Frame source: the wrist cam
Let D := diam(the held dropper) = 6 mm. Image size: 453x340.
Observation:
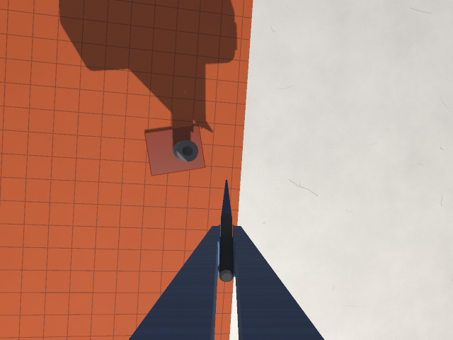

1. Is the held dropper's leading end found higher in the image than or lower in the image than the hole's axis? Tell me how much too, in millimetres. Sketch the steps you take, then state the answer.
Tip at (226, 180), hole at (187, 151)
Gap along the axis ≈ 10.1 mm
Pushed straight in, it lands at (223, 179)
Its miss has a component of 28.5 px toward the bottom of the picture
Scale that way ≈ 1.47 px/mm
Offset = 28.5 / 1.47 = 19.4 mm
Final answer: lower, 19.4 mm
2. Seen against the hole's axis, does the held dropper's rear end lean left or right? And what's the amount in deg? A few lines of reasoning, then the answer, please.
Tip at (226, 180)
50 mm back along its center line: (226, 217)
If it were straight, that would be at (243, 188)
The difference has a component of 15.5 px left
At about 1.82 px/mm, that's 15.5 / 1.82 = 8.5 mm
Its rear end leans asin(8.5 / 50) = 10° that way, so its tip points right
Final answer: left, 10°
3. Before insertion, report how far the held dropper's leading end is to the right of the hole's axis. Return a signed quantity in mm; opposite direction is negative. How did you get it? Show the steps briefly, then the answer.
Tip at (226, 180), hole at (187, 151)
Gap along the axis ≈ 10.1 mm
Pushed straight in, it lands at (223, 179)
Its miss has a component of 36.2 px right
Scale that way ≈ 1.46 px/mm
Offset = 36.2 / 1.46 = 24.8 mm
Final answer: 24.8
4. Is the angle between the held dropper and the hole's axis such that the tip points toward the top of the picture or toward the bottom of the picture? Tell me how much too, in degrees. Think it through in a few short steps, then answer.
Tip at (226, 180)
50 mm back along its center line: (226, 217)
If it were straight, that would be at (243, 188)
The difference has a component of 29.2 px toward the bottom of the picture
At about 1.85 px/mm, that's 29.2 / 1.85 = 15.8 mm
Its rear end leans asin(15.8 / 50) = 18° that way, so its tip points toward the top of the picture
Final answer: up, 18°
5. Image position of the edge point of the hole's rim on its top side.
(187, 145)
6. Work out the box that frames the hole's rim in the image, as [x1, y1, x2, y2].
[182, 145, 192, 156]
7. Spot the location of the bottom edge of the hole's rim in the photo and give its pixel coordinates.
(187, 156)
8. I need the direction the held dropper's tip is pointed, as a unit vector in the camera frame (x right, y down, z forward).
[0.00, -0.37, 0.93]
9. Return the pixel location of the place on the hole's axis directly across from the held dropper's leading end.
(188, 151)
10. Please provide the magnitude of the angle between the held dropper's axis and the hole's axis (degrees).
21°
